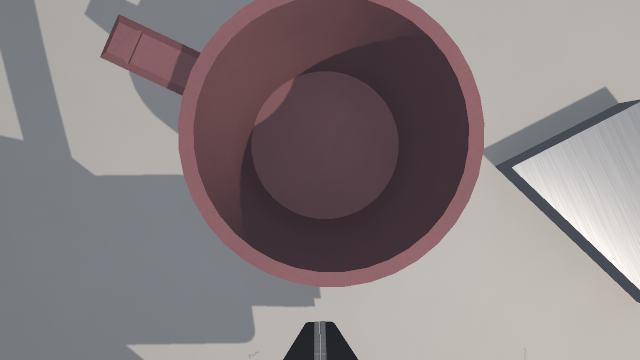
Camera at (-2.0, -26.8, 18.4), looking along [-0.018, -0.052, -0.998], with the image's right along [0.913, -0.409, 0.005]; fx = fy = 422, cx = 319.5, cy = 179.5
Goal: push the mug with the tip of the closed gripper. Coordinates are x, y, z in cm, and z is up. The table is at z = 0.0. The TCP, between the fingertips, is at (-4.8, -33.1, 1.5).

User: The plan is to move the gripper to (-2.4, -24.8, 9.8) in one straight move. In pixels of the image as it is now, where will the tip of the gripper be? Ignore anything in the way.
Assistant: (260, 71)

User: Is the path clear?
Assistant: No

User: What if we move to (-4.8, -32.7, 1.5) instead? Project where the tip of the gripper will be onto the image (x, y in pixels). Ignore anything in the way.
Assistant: (314, 318)
